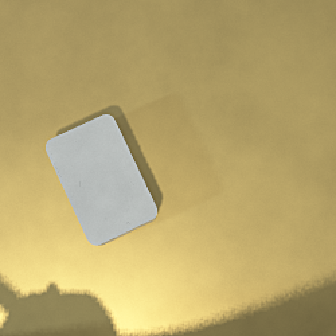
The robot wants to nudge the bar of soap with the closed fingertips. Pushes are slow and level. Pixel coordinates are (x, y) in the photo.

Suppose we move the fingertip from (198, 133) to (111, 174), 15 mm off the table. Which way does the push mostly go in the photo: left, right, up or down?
left

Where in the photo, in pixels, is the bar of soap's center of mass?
(102, 181)

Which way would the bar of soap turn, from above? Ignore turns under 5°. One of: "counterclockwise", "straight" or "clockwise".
straight
